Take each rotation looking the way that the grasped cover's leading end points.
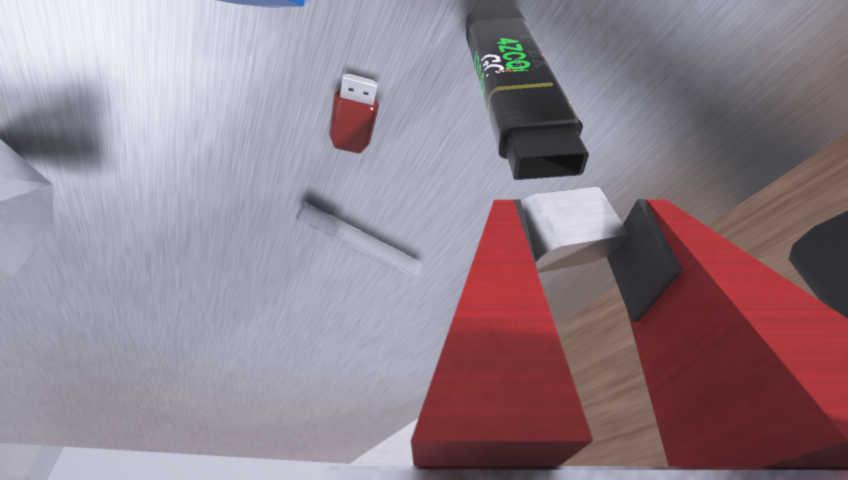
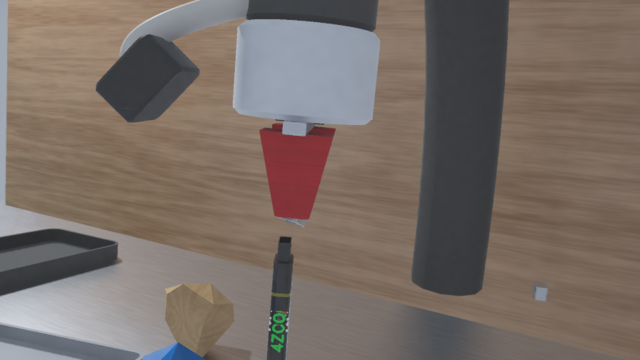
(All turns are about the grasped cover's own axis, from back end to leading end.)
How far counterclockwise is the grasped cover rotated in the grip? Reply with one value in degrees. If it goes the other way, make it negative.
-14.3
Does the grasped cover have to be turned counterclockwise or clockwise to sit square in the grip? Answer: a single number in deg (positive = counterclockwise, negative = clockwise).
14.3
